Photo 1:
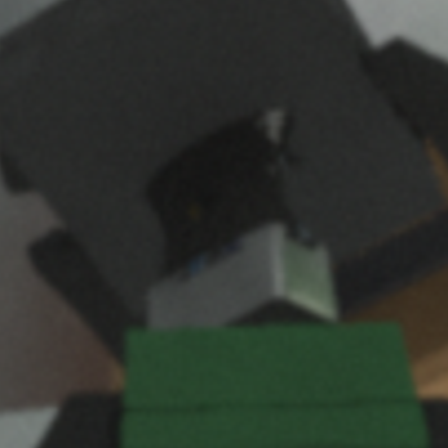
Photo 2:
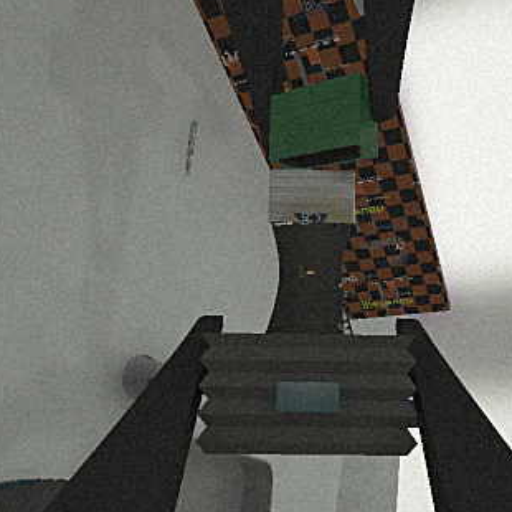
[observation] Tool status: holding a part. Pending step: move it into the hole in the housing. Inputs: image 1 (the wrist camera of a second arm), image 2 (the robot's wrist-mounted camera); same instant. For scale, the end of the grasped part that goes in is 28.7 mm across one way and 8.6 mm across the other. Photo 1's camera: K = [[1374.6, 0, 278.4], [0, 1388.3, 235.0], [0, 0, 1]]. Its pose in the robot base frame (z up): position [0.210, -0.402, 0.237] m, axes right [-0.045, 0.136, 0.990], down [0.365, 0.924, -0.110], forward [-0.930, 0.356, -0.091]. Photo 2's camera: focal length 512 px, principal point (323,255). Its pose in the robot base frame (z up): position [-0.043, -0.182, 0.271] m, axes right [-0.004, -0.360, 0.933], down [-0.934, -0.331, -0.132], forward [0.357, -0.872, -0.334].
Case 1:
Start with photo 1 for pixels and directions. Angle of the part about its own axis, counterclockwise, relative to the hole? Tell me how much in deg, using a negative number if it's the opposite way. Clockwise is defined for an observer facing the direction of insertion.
-31
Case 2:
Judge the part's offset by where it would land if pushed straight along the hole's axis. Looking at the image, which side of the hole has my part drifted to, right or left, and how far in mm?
Left, 4.1 mm
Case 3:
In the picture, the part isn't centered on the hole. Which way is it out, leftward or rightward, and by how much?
Leftward, 4.1 mm
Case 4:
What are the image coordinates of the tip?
(230,350)
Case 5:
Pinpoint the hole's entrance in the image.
(263,372)
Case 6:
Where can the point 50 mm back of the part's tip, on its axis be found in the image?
(219,171)
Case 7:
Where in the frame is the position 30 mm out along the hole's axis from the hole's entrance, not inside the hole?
(252,251)
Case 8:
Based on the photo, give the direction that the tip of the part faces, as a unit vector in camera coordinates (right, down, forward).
[0.07, 0.51, -0.86]
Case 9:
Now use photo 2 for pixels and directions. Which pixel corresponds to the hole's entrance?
(322,158)
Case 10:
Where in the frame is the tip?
(312,173)
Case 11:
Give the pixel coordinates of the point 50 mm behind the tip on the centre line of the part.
(309,320)
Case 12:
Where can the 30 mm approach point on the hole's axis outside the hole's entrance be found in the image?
(321,245)
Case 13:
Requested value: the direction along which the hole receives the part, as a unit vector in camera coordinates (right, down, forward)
[0.01, -0.99, 0.17]
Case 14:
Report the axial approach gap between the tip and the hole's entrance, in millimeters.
4.7 mm
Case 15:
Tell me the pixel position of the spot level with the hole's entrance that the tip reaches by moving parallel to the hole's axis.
(312,160)
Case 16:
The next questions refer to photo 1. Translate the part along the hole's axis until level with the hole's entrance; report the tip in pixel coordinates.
(232,372)
